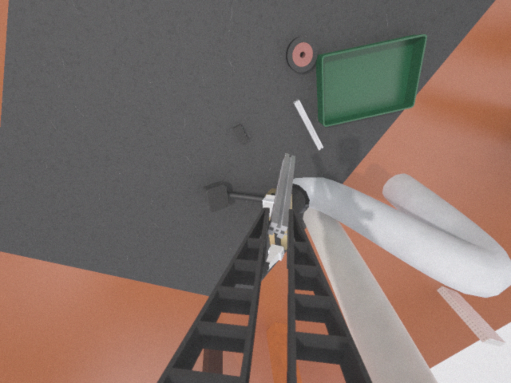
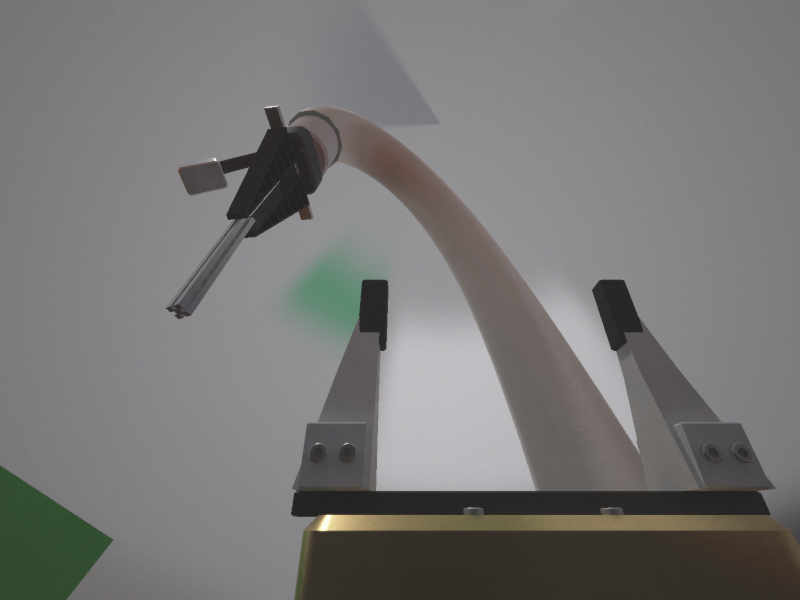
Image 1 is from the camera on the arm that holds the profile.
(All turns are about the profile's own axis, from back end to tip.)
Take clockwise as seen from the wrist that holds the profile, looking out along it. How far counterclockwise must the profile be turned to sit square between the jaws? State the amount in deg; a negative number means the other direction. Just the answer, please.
15.3
